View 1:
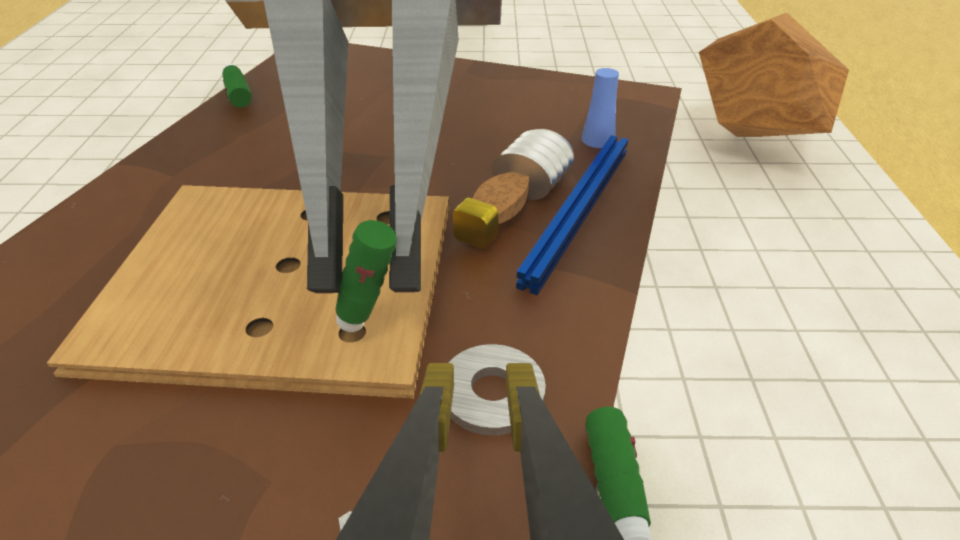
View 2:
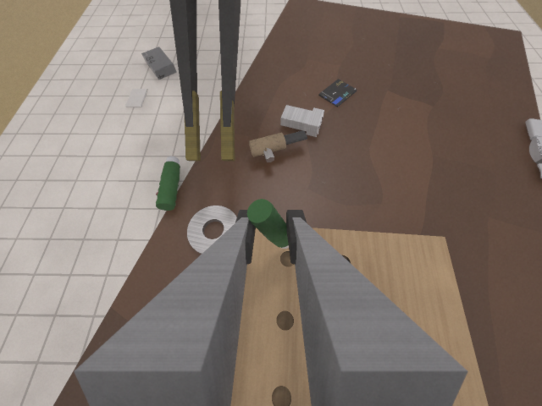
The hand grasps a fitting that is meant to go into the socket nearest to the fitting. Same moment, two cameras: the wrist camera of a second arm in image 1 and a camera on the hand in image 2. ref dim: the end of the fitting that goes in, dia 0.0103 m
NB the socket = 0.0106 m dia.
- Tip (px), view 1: (349, 321)
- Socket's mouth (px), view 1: (352, 332)
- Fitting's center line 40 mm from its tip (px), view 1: (373, 242)
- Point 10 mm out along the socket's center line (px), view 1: (348, 313)
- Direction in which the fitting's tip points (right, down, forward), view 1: [-0.32, 0.68, 0.66]
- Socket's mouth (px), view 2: (287, 258)
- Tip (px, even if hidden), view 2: (285, 241)
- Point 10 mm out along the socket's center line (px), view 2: (288, 255)
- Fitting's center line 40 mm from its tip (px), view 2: (262, 214)
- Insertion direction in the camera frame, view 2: [0.01, 0.44, 0.90]
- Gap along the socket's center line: 1.42 cm
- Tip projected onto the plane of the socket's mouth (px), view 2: (284, 247)
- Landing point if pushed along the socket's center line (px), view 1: (354, 347)
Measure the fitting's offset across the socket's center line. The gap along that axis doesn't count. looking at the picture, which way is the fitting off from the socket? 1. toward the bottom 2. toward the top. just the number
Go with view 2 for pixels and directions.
2
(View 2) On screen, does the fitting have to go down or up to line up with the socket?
Down
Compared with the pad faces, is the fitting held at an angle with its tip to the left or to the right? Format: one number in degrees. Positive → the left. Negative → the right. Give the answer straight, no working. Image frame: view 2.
-20
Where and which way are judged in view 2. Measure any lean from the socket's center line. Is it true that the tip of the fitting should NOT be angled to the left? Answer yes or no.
no
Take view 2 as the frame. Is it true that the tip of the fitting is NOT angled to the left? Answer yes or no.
yes
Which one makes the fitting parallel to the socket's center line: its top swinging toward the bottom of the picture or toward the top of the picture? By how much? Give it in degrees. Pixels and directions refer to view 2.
Down, 3°
